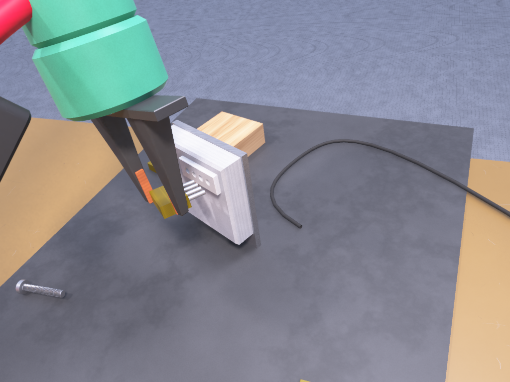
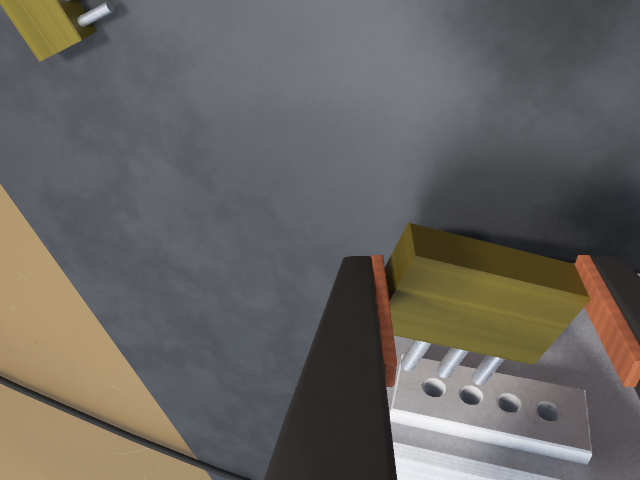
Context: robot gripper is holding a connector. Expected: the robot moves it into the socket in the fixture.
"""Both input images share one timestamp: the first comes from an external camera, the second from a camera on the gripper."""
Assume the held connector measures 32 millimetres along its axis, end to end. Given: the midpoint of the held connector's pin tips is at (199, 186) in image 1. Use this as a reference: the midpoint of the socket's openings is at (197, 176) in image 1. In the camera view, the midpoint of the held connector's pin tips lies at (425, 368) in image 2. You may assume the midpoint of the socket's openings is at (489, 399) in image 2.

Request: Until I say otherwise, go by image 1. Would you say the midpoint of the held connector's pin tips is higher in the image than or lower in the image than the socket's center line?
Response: lower
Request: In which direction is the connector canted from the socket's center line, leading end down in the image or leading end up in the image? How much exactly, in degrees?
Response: down, 11 degrees
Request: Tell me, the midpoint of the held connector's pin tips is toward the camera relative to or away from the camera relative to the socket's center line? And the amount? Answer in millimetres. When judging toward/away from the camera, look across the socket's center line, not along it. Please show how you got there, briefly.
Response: Image 1: leading end at (199, 186), socket at (197, 176)
Image 2: leading end at (425, 368), socket at (489, 399)
Let g be the gap along the axis, d the offset away from image 1's camera, and s the offset downward in image 1
s ≈ 6.9 mm
In image 1 it looks 2.9 mm out along the axis: 0.91 g + 0.42 d = 2.9
In image 2 it looks -13.7 mm across the axis (right is positive): 0.64 d - 0.77 s = -13.7
Solving: g = 9.2 mm, d = -13.1 mm
So: toward, 13.1 mm
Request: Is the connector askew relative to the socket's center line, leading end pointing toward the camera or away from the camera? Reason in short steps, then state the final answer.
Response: Leading end at (199, 186)
30 mm back along its center line: (158, 203)
If it were straight, that would be at (164, 209)
The difference has a component of 3.4 px away from the camera
At about 0.49 px/mm, that's 3.4 / 0.49 = 6.9 mm
Its back end leans asin(6.9 / 30) = 13° that way, so its leading end points toward the camera
So: toward
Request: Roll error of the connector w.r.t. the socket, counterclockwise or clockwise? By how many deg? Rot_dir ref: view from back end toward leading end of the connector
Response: counterclockwise, 15 degrees
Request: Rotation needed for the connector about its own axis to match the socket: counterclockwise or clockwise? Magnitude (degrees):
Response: clockwise, 15 degrees
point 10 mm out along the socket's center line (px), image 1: (186, 183)
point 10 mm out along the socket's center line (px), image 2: (498, 367)
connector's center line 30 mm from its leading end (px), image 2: (494, 267)
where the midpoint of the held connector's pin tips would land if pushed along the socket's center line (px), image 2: (420, 397)
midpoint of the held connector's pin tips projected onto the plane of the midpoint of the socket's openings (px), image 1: (209, 180)
